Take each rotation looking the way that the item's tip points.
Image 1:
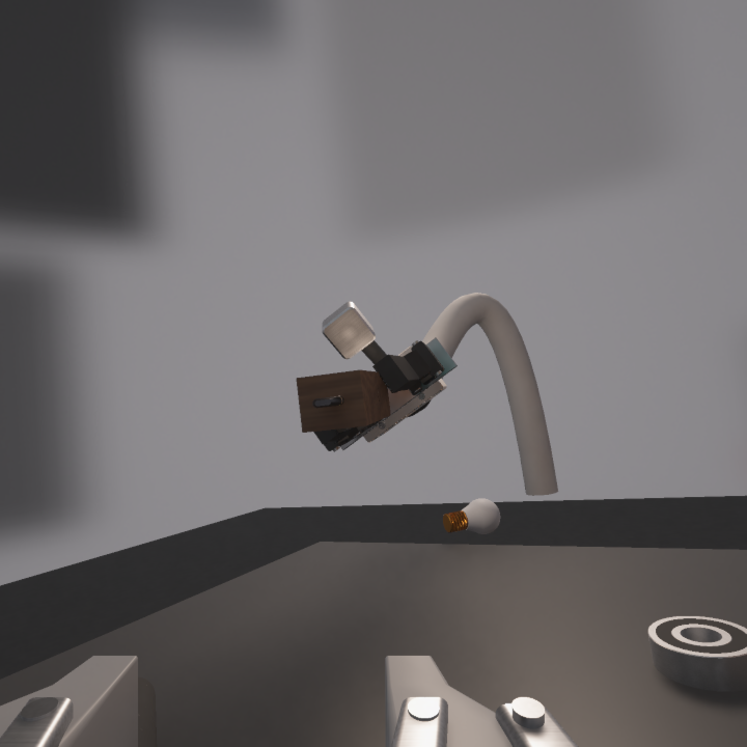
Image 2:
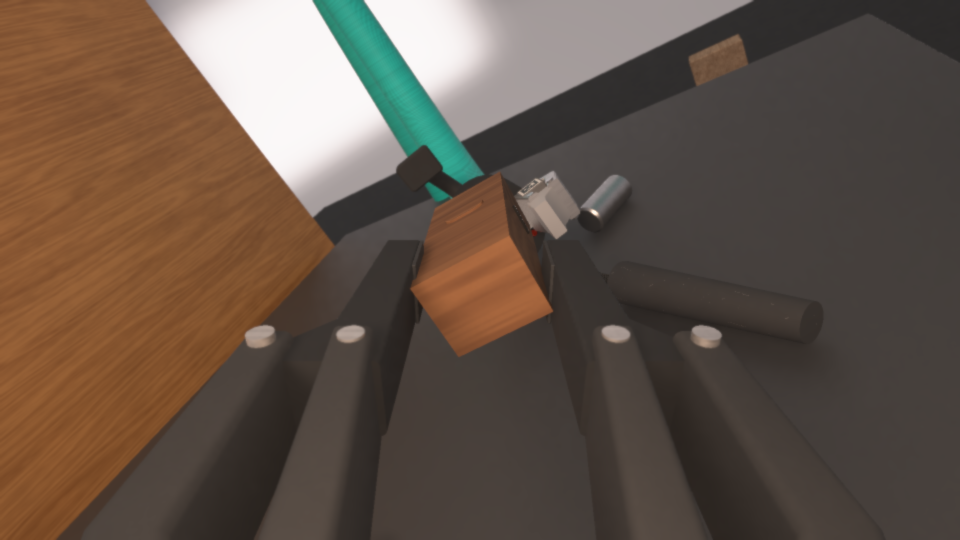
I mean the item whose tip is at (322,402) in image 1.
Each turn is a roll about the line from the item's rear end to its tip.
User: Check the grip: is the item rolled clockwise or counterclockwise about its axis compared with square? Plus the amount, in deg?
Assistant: counterclockwise, 30°

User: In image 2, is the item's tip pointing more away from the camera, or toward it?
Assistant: away
